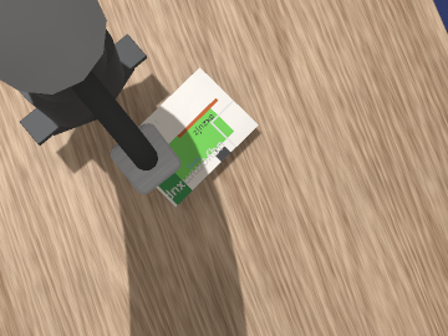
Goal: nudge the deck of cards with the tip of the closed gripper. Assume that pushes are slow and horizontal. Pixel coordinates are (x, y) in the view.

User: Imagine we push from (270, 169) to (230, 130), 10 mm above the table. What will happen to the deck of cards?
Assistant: It slides, and turns counterclockwise by about 15° (seen from above).
